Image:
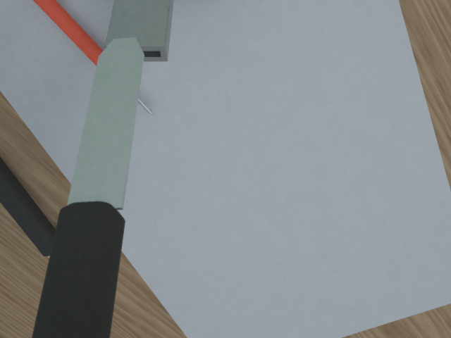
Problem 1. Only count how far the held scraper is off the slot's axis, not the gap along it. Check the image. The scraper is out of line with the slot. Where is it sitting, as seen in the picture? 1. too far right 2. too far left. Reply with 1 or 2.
2

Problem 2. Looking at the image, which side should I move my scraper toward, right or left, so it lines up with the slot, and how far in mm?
Right, 5.0 mm

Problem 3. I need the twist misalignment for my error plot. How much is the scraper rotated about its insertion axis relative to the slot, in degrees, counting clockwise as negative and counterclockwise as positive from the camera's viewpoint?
7°

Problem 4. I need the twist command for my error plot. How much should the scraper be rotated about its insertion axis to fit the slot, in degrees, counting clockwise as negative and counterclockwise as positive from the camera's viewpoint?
-7°

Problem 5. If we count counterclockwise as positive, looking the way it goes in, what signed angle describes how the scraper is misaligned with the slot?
7°

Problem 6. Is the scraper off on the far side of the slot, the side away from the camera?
No
